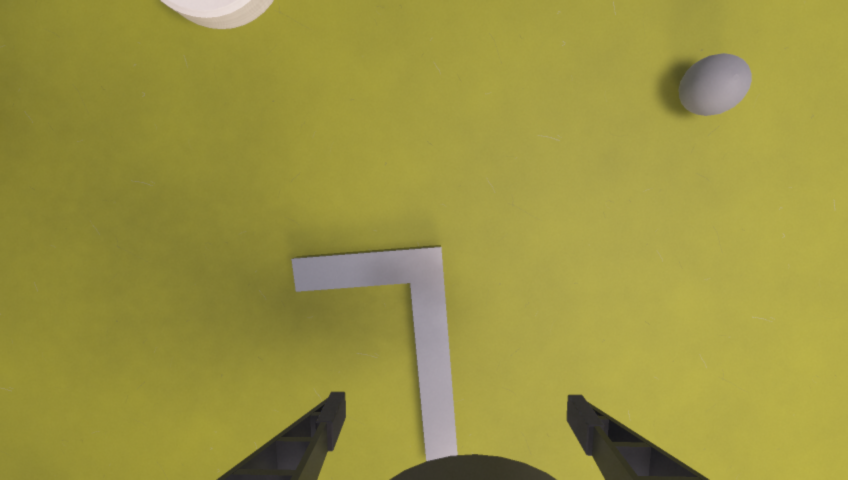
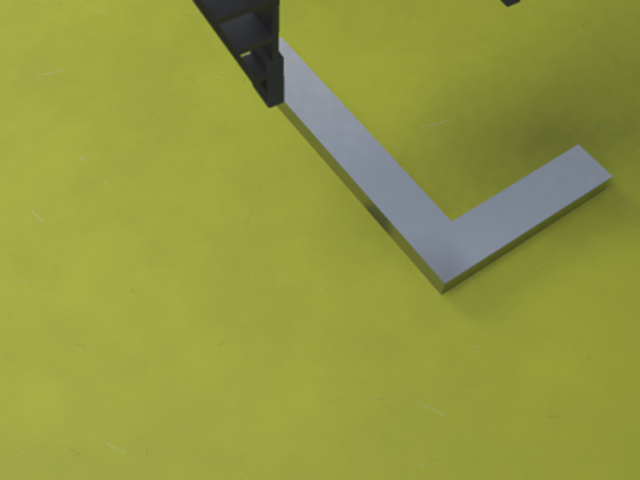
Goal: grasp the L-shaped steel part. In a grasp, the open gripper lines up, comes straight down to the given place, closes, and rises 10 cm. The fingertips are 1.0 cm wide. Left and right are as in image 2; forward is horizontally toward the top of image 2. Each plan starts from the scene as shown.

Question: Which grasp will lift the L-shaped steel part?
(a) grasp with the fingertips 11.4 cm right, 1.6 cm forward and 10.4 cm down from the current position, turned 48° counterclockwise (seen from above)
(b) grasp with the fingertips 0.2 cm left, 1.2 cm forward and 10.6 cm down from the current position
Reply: (b)

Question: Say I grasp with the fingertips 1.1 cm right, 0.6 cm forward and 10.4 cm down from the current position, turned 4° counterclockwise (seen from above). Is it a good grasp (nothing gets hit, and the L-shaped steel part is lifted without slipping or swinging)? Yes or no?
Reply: Yes

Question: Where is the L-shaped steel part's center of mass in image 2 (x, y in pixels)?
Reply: [411, 171]

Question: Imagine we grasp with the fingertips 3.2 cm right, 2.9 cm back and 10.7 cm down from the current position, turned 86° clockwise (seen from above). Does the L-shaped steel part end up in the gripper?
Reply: No.

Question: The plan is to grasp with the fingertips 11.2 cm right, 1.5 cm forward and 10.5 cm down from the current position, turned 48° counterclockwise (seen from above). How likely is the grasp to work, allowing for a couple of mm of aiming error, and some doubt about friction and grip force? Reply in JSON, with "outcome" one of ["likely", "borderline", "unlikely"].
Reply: {"outcome": "unlikely"}

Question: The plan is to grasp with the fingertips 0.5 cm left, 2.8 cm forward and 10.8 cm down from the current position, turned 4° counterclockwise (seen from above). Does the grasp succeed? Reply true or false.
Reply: true
